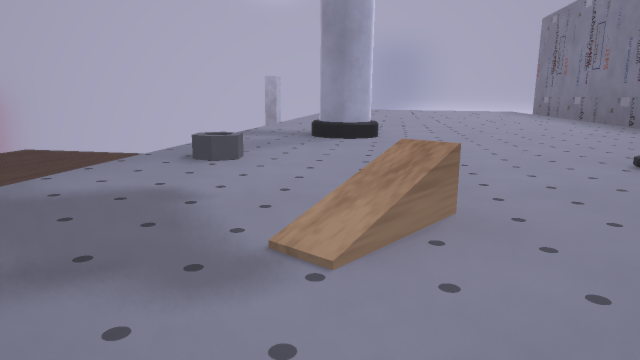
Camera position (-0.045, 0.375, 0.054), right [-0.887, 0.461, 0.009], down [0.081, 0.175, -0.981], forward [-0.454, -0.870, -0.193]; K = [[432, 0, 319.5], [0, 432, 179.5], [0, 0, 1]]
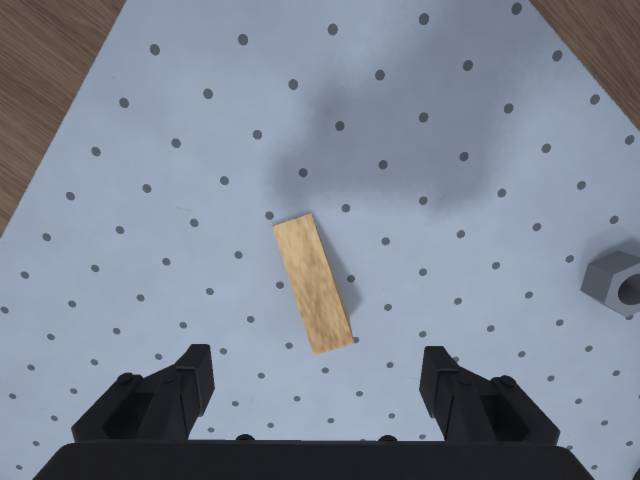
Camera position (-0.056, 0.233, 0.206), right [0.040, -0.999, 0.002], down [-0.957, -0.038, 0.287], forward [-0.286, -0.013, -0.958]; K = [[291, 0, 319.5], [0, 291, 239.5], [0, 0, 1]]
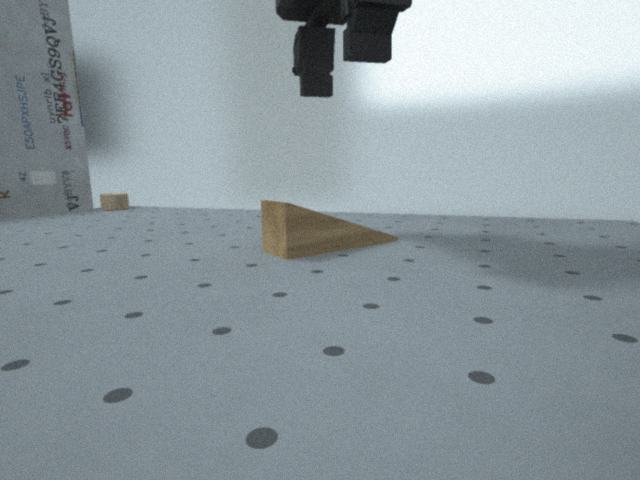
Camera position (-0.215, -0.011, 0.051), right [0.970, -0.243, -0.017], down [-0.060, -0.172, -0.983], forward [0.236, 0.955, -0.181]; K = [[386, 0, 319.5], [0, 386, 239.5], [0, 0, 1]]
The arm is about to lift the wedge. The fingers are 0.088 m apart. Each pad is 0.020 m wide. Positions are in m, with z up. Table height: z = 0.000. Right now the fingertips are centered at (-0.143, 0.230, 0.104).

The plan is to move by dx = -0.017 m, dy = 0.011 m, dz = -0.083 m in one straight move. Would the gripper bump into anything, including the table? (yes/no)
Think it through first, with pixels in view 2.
Path of the gripper's tip: (317, 368) to (301, 305)
Height above the table: 0.104 m to 0.020 m
Nothing is in the way.
Answer: no

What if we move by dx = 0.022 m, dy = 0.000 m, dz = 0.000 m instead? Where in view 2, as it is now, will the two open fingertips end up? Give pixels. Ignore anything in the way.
(209, 321) and (428, 323)

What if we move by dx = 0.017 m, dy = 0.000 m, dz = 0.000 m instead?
(210, 332) and (427, 333)

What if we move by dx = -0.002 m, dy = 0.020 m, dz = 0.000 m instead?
(166, 369) and (374, 370)

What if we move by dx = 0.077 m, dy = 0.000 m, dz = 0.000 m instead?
(198, 180) and (452, 183)

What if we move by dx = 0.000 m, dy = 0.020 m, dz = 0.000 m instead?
(165, 365) and (374, 367)

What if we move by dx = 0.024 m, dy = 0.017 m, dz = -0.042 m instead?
(205, 273) and (369, 275)

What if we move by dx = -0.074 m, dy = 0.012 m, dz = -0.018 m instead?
(210, 455) and (370, 456)
